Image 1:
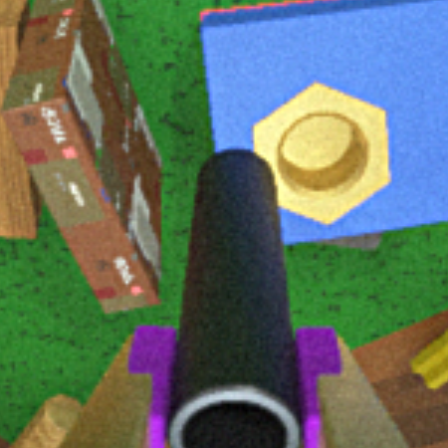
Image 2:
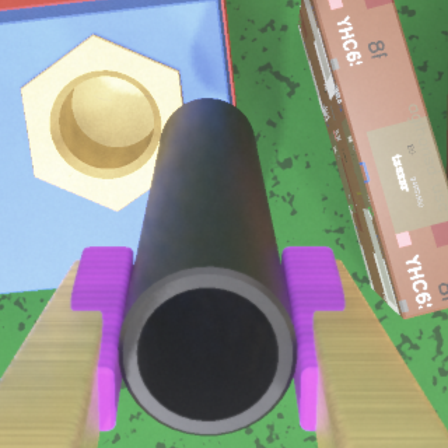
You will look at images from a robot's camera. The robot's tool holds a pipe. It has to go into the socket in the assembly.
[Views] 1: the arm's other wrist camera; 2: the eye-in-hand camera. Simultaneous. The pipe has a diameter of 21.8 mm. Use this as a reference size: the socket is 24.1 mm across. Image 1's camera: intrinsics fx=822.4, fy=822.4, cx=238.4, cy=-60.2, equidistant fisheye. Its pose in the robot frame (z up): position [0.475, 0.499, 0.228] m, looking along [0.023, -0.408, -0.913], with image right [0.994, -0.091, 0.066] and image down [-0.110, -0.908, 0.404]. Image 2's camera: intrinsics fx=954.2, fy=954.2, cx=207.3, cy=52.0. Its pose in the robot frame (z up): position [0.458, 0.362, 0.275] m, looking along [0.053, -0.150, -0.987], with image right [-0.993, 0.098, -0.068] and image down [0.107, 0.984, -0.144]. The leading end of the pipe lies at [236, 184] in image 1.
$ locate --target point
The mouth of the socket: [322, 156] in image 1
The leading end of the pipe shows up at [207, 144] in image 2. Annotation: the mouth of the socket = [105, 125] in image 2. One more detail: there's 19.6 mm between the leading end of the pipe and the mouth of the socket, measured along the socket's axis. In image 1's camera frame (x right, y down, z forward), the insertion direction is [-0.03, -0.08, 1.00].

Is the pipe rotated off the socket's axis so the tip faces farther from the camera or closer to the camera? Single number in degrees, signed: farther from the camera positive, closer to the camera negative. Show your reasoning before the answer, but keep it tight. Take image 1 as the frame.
Tip at [236, 184]
50 mm back along its center line: [235, 276]
If it were straight, that would be at [243, 268]
The difference has a component of 6.7 px farther from the camera
At about 4.03 px/mm, that's 6.7 / 4.03 = 1.7 mm
Its tail end leans asin(1.7 / 50) = 2° that way, so its tip points closer to the camera
=> -2

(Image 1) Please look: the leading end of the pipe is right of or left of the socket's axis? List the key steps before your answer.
Tip at [236, 184], socket at [322, 156]
Gap along the axis ≈ 19.6 mm
Pushed straight in, it lands at [234, 160]
Its miss has a component of 87.0 px left
Scale that way ≈ 3.39 px/mm
Offset = 87.0 / 3.39 = 25.7 mm
=> Left

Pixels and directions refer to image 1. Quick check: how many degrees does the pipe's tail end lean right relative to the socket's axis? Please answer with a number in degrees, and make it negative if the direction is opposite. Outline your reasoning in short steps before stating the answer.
Tip at [236, 184]
50 mm back along its center line: [235, 276]
If it were straight, that would be at [243, 268]
The difference has a component of 9.3 px left
At about 4.64 px/mm, that's 9.3 / 4.64 = 2.0 mm
Its tail end leans asin(2.0 / 50) = 2° that way, so its tip points right
=> -2
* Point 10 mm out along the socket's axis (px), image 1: [327, 167]
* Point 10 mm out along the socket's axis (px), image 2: [99, 136]
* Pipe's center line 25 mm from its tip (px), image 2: [207, 175]
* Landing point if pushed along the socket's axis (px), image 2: [210, 122]

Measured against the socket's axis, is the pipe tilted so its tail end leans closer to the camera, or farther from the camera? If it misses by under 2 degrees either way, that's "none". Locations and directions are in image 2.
Closer

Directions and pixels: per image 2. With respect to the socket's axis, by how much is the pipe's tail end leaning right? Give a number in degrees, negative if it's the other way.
+1
